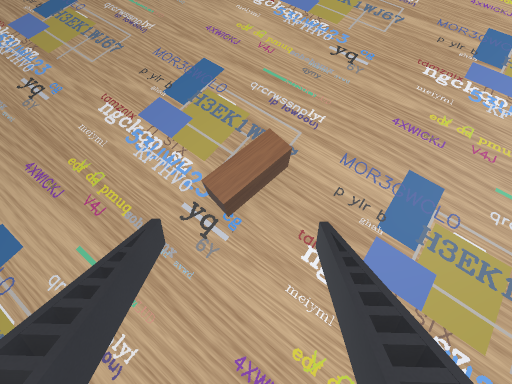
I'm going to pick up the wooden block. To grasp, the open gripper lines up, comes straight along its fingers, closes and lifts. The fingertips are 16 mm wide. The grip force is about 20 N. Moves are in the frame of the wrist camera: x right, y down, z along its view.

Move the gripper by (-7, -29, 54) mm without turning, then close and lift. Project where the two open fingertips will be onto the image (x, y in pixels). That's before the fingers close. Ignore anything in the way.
(182, 180) and (288, 182)

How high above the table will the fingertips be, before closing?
13 mm

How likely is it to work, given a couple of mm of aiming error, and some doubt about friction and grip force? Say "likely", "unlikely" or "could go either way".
likely

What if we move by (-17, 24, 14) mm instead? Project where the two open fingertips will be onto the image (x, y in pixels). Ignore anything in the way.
(142, 269) and (280, 272)

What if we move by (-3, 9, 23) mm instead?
(172, 239) and (301, 241)

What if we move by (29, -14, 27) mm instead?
(225, 201) and (351, 203)
